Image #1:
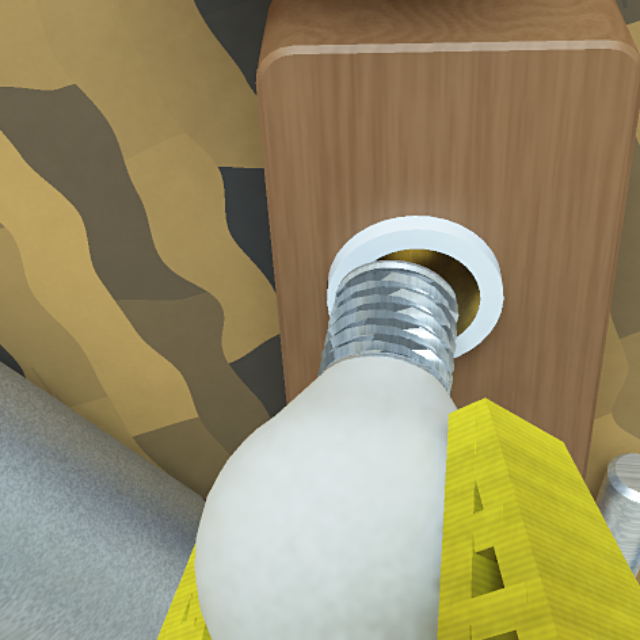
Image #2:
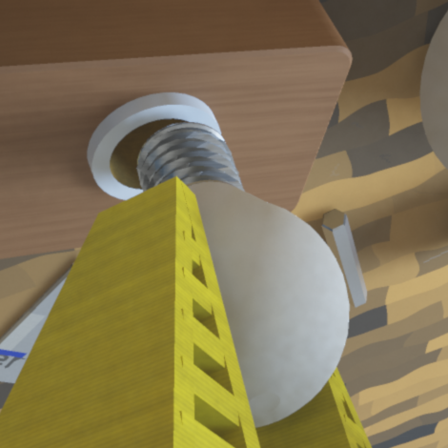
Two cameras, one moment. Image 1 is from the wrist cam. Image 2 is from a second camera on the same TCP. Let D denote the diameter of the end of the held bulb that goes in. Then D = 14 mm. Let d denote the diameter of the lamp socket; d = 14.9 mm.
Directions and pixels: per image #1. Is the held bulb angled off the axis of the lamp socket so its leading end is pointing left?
no
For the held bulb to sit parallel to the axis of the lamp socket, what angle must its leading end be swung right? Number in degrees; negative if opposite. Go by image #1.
-8
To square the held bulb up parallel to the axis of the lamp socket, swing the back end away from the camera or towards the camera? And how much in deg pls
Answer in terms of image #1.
7° towards
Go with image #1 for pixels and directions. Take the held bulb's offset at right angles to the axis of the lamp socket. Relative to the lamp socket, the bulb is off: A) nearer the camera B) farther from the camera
A
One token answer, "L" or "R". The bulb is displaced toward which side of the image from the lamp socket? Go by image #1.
L
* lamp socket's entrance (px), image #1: [415, 301]
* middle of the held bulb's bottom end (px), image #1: [396, 300]
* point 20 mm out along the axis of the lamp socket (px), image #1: [422, 429]
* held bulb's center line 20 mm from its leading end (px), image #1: [374, 451]
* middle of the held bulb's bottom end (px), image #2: [182, 157]
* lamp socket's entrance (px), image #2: [158, 155]
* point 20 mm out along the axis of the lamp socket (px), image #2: [201, 258]
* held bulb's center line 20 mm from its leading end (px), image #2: [213, 251]
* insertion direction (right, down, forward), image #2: [-0.36, -0.78, 0.51]
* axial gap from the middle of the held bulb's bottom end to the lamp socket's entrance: 3.0 mm
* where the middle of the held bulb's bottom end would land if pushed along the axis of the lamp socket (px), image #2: [176, 143]
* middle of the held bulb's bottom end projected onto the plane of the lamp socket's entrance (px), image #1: [396, 284]
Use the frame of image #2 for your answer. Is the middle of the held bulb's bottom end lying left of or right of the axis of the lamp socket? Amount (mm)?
3.2 mm right
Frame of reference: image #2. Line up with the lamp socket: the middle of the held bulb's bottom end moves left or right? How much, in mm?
3.2 mm left
